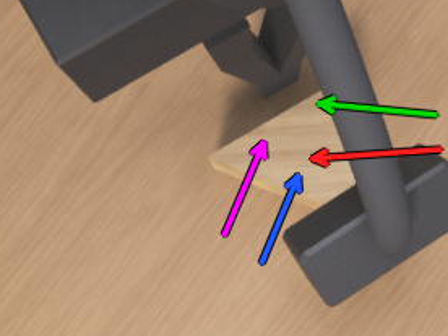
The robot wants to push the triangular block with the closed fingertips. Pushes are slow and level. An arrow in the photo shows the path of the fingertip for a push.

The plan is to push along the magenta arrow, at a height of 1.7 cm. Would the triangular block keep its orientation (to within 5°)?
No.
